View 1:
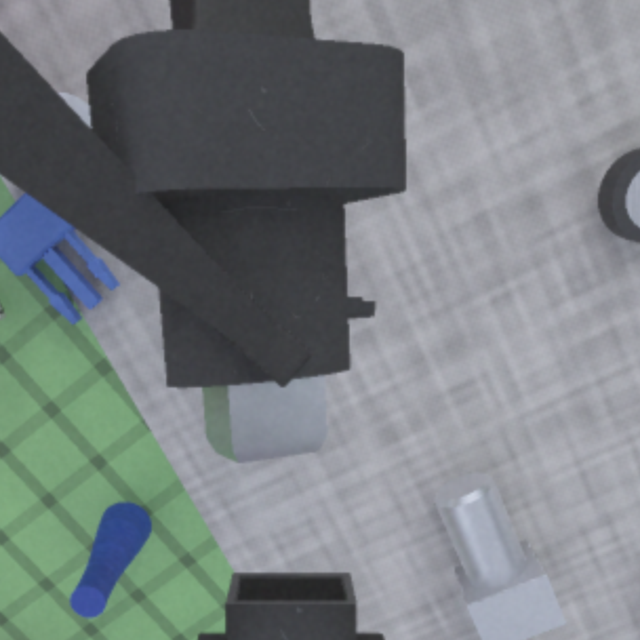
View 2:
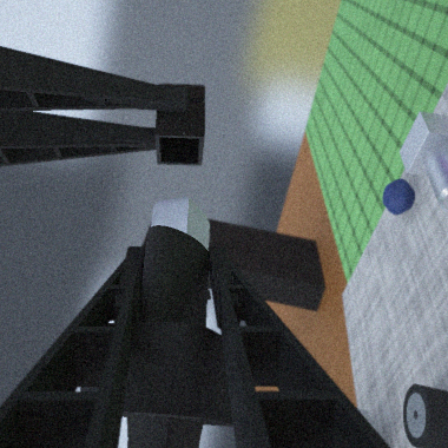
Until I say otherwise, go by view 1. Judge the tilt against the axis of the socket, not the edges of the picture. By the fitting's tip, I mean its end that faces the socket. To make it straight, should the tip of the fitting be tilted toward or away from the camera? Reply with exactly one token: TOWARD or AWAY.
TOWARD
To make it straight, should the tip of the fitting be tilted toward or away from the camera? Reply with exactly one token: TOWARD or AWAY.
TOWARD
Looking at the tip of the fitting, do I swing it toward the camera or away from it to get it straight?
Toward
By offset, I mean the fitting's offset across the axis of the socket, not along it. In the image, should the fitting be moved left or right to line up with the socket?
Right
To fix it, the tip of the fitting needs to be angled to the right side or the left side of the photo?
It needs to be angled to the left side.
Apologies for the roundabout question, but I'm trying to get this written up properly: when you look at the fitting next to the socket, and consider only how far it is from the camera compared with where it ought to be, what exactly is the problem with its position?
It's too far from the camera
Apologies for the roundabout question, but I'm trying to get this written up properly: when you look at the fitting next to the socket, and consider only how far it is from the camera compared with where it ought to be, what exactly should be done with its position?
Move it closer to the camera
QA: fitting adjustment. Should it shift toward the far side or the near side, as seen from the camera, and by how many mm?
Near side, 1.9 mm
